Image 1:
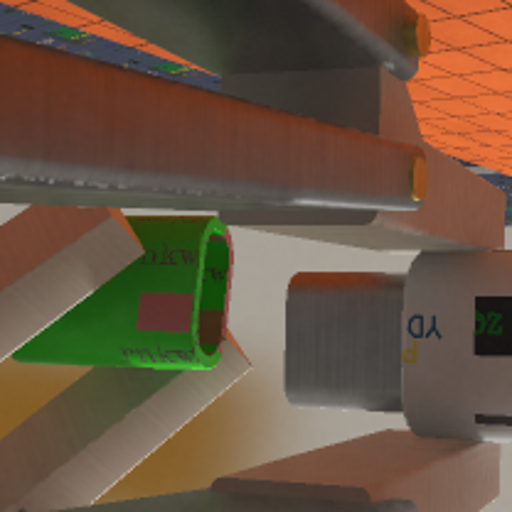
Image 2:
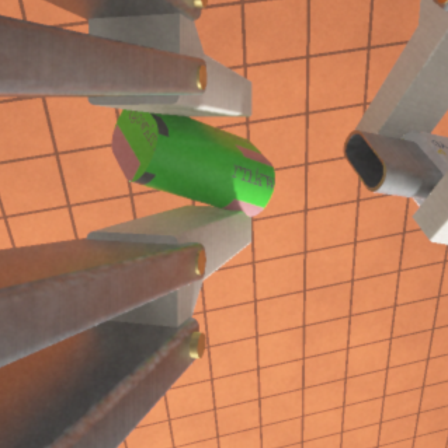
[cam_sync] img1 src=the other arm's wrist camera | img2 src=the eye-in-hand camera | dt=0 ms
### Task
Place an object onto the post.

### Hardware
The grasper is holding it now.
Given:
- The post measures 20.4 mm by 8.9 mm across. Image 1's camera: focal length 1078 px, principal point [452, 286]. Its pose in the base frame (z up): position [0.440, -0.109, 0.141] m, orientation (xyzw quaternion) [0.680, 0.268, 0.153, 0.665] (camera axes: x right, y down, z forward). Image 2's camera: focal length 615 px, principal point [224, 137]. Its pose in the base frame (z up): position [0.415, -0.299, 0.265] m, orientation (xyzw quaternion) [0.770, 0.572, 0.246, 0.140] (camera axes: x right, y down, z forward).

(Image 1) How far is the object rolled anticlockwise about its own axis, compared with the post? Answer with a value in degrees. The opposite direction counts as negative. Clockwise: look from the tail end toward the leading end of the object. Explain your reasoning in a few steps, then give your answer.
Across its leading end, its midline runs from [205, 369] to [221, 218]
Matched to the post, that would run from [211, 369] to [215, 215]
So it's rolled about 12° anticlockwise
Answer: 12
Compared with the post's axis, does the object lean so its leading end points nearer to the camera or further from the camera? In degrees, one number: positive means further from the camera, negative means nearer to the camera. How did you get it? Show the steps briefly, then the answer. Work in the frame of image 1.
Leading end at [213, 292]
20 mm back along its center line: [106, 290]
If it were straight, that would be at [117, 291]
The difference has a component of 13.4 px nearer to the camera
At about 3.65 px/mm, that's 13.4 / 3.65 = 3.7 mm
Its tail end leans asin(3.7 / 20) = 11° that way, so its leading end points further from the camera
Answer: 11
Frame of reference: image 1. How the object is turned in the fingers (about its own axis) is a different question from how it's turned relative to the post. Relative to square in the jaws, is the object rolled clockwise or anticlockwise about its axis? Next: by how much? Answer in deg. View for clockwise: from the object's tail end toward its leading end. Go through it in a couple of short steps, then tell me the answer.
Across its leading end, its midline runs from [205, 369] to [221, 218]
Square in the fingers, that would run from [192, 354] to [233, 235]
So it's rolled about 27° clockwise
Answer: 27° clockwise
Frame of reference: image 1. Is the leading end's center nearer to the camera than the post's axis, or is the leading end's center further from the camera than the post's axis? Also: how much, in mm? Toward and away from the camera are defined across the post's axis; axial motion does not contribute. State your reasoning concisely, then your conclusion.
Image 1: leading end at [213, 292], post at [299, 339]
Image 2: leading end at [246, 176], post at [363, 160]
Let g be the gap along the axis, d the offset away from image 1's camera, and s the offset downward in image 1
s ≈ -7.2 mm
In image 1 it looks 15.0 mm out along the axis: 0.88 g - 0.48 d - 0.01 s = 15.0
In image 2 it looks 9.6 mm across the axis (down is positive): 0.85 d + 0.52 s = 9.6
Solving: g = 25.5 mm, d = 15.7 mm
Answer: 15.7 mm further
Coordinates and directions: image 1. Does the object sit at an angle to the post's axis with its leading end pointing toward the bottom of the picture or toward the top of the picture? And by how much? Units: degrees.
0°
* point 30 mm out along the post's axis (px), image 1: [133, 334]
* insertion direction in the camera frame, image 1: [0.94, 0.01, -0.35]
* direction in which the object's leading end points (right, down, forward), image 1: [0.98, 0.02, -0.17]
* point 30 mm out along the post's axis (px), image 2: [265, 142]
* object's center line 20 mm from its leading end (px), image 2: [183, 155]
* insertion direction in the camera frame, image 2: [0.88, 0.15, 0.44]
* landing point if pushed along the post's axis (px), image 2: [325, 187]
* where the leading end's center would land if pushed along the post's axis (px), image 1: [347, 294]
